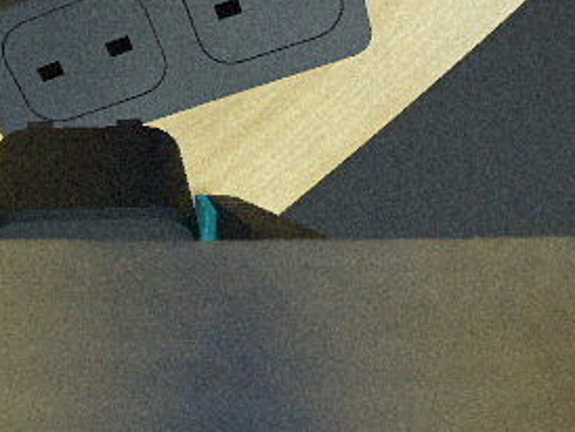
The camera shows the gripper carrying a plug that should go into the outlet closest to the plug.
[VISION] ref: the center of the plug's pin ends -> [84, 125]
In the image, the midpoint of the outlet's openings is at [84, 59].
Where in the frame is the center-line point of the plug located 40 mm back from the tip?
[89, 225]

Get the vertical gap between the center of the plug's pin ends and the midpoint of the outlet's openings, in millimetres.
38.1 mm

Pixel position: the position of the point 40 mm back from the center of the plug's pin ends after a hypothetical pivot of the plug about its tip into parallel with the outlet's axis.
[80, 229]

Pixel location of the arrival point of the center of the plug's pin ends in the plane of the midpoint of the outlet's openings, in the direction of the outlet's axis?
[87, 58]

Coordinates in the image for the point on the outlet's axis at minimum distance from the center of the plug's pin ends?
[80, 126]

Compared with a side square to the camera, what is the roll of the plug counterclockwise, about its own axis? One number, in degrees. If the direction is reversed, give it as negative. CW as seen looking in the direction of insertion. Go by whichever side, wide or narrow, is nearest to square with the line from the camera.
-2

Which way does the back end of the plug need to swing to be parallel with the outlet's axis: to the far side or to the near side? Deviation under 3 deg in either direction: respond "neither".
neither

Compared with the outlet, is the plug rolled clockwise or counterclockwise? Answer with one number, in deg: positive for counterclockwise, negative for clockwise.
-22

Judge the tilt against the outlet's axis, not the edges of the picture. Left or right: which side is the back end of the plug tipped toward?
Right
